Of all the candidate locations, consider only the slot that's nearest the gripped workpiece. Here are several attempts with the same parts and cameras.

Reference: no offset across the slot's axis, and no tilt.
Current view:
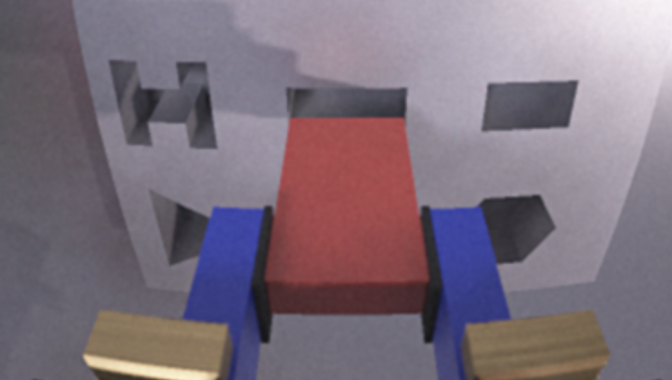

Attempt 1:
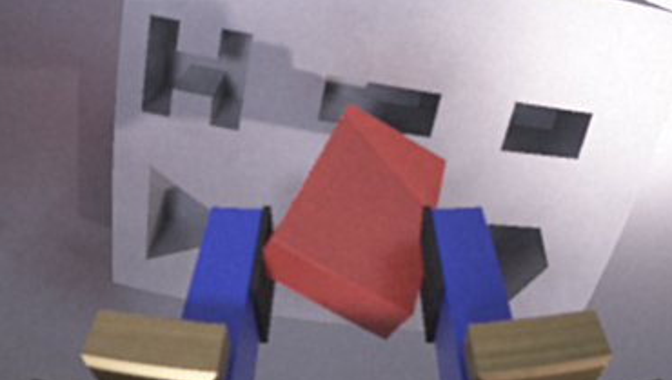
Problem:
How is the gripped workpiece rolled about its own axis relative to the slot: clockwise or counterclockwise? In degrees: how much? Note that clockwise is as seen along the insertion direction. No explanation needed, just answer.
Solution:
clockwise, 17°
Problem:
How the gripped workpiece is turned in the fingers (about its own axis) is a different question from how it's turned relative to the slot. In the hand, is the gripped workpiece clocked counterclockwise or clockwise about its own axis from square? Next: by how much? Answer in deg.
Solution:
clockwise, 28°
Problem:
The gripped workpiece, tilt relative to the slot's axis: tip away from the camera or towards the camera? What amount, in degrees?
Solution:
towards, 1°
